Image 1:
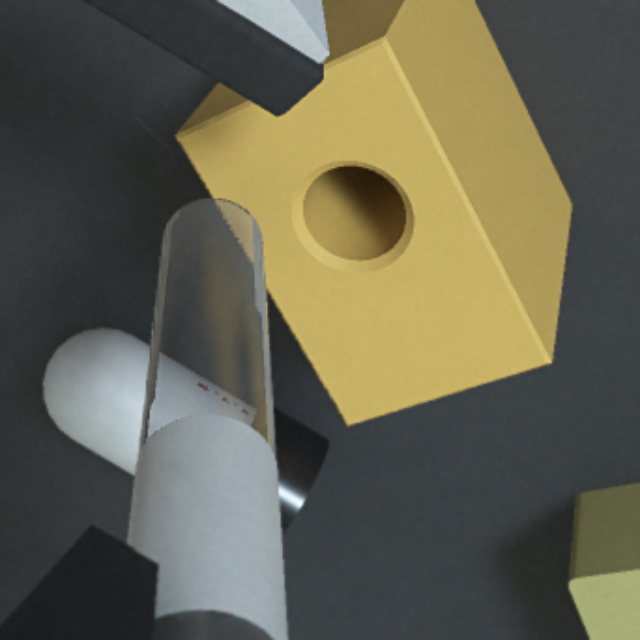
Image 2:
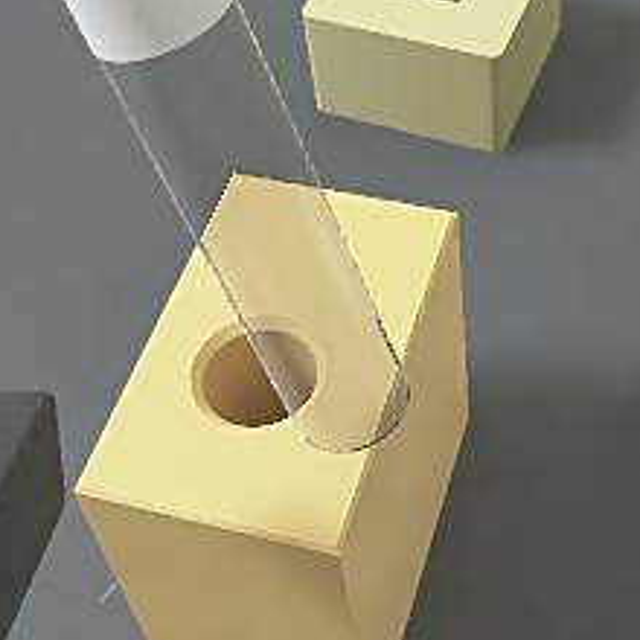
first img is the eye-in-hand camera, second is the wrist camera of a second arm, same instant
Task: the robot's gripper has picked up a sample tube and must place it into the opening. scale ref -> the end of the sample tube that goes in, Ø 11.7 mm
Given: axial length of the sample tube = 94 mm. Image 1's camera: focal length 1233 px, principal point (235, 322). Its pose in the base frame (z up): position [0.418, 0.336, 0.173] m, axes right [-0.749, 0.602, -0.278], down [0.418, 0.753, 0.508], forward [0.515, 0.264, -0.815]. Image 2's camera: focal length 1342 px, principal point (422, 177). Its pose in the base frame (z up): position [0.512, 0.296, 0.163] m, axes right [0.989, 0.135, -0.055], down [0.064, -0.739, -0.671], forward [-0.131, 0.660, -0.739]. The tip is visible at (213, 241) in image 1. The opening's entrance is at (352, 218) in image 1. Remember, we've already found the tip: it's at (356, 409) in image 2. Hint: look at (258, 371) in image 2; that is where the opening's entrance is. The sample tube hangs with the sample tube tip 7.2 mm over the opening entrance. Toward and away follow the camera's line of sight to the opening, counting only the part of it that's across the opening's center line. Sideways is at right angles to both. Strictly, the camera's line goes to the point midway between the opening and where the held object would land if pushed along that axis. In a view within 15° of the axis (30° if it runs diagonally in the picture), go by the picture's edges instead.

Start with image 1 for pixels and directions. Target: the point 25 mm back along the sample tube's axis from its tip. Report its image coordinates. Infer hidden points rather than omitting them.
(210, 347)
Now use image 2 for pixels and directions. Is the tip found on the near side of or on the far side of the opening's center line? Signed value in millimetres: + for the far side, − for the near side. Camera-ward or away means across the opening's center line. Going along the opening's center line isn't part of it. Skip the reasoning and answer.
-12.1
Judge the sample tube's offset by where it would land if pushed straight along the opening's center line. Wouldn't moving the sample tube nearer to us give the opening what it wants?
No
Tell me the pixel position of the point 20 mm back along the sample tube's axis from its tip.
(283, 262)
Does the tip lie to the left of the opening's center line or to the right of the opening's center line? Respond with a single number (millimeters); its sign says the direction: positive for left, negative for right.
-8.8
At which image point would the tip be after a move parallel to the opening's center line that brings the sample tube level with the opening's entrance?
(362, 448)
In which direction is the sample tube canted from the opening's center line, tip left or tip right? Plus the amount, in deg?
11.2 degrees right
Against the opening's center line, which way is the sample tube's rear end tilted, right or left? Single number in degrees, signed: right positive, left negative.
-11.2
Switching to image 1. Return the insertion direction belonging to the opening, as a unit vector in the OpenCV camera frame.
[0.28, -0.51, 0.82]
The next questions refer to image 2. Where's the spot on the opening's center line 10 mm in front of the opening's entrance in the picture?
(243, 315)
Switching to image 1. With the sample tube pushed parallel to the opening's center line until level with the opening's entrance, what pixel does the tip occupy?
(230, 214)
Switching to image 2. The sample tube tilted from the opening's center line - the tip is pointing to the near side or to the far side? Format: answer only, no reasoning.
Near side
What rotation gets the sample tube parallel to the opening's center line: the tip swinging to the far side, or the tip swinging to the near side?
Far side
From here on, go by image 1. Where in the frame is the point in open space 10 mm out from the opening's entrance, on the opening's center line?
(334, 257)
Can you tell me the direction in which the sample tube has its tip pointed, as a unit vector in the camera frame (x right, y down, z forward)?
[0.00, -0.47, 0.88]
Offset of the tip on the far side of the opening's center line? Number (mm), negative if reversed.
7.6
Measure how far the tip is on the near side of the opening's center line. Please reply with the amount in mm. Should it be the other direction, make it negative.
-7.6
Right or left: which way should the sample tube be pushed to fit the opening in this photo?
It should be pushed to the right.
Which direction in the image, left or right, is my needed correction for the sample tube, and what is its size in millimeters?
Right, 12.9 mm
